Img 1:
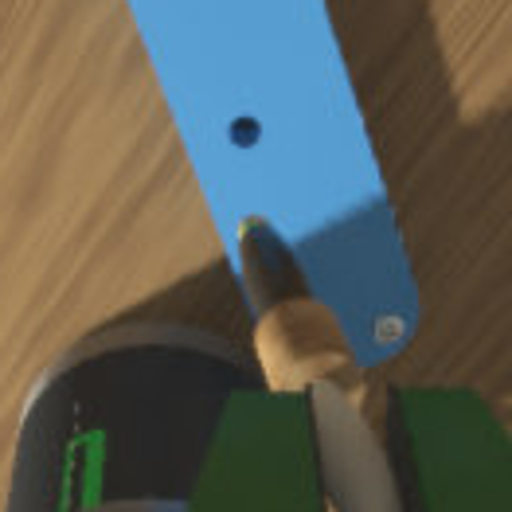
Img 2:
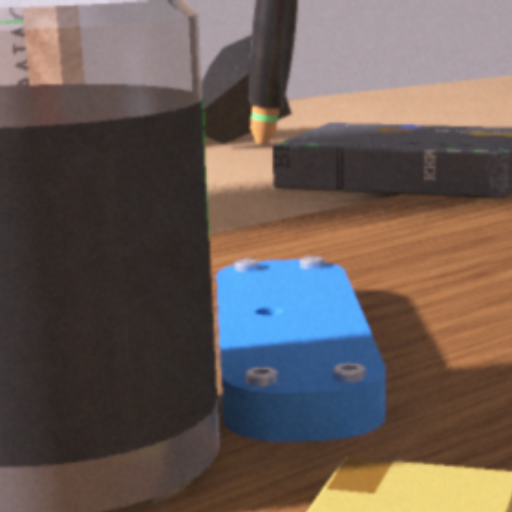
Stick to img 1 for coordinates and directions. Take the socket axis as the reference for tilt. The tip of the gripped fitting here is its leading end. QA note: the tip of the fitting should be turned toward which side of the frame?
Right

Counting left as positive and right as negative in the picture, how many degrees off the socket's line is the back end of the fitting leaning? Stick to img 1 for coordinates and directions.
-8°
